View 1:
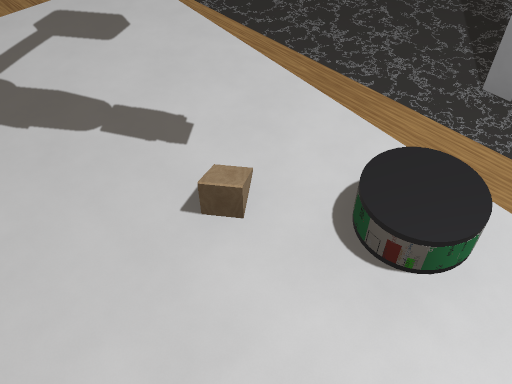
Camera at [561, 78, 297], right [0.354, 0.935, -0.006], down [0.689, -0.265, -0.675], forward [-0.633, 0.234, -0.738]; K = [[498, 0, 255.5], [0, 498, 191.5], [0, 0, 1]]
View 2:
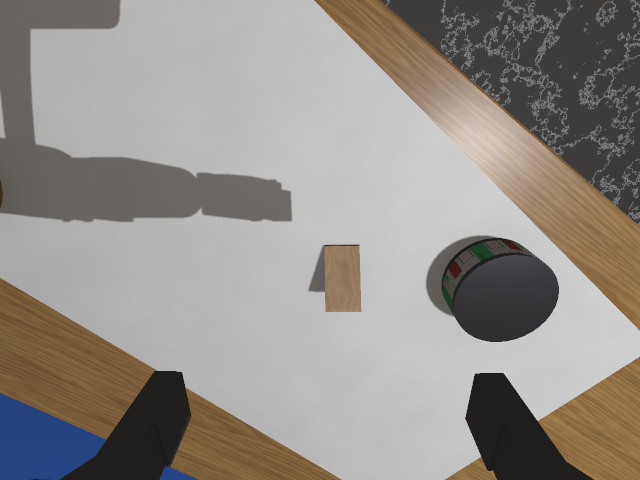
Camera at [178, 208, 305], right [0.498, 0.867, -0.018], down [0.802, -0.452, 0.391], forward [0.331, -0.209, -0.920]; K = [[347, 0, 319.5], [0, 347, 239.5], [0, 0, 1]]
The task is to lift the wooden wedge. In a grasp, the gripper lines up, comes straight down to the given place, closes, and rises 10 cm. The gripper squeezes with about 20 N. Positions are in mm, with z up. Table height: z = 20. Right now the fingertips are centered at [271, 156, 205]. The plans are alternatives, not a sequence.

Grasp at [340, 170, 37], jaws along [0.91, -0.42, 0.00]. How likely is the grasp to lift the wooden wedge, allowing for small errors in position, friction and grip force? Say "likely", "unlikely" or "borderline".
unlikely

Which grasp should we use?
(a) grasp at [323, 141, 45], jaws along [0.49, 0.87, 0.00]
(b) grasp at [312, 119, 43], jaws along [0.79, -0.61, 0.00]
(a)

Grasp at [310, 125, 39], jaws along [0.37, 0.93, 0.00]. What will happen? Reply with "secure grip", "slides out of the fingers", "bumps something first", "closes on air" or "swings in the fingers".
secure grip
